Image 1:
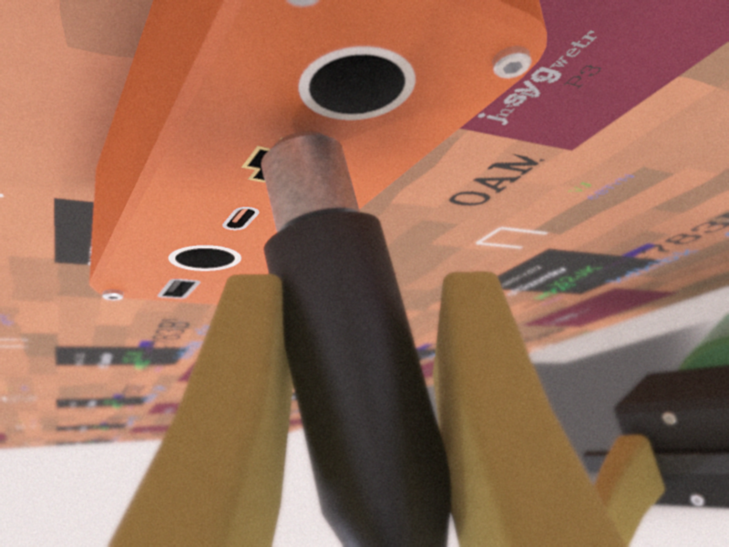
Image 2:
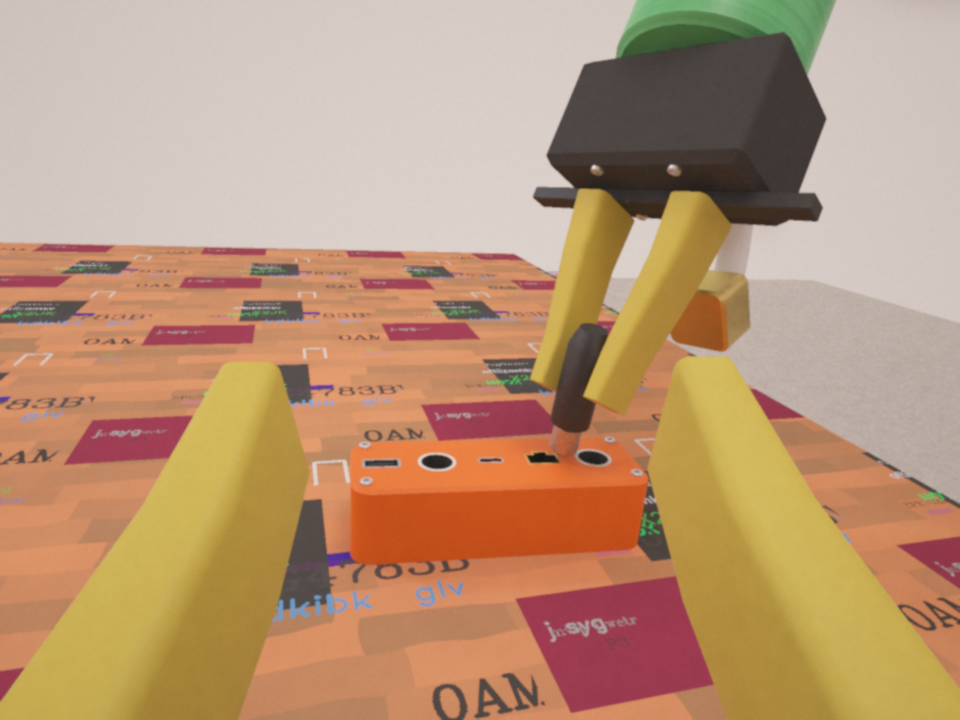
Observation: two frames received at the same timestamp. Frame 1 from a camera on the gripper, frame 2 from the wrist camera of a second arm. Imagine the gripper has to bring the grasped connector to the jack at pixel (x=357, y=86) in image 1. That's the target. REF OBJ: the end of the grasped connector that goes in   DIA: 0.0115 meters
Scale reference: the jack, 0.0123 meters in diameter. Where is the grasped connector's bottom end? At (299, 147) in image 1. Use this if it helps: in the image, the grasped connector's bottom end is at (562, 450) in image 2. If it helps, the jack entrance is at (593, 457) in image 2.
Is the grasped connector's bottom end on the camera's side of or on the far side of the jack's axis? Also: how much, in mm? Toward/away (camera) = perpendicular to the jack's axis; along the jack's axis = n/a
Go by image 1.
10 mm to the far side

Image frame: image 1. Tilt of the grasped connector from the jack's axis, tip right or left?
left

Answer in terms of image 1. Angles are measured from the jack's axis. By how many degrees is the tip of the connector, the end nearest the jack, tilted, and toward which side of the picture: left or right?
9° to the left

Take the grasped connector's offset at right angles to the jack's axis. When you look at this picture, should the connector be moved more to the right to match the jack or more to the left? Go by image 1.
right

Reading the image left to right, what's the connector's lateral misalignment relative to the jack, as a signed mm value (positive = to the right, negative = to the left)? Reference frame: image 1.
-8 mm

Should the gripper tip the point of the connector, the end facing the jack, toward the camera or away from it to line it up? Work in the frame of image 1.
Away from it

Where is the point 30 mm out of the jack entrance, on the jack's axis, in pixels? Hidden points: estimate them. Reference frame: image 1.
(381, 315)

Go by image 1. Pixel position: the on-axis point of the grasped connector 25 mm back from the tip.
(342, 317)

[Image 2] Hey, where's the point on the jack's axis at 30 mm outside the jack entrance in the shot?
(602, 388)

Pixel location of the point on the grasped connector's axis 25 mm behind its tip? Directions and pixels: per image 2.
(576, 397)

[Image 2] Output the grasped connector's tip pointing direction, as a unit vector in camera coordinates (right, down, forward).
[-0.15, 0.88, 0.45]

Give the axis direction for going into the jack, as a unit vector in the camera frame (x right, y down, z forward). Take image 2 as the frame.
[-0.07, 0.94, 0.33]

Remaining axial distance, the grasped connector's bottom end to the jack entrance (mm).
2 mm

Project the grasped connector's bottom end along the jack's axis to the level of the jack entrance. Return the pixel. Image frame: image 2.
(561, 455)

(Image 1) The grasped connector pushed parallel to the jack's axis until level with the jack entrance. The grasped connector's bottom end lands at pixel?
(298, 132)

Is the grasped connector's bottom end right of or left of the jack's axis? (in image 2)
left

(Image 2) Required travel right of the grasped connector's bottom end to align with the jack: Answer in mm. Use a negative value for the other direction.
12
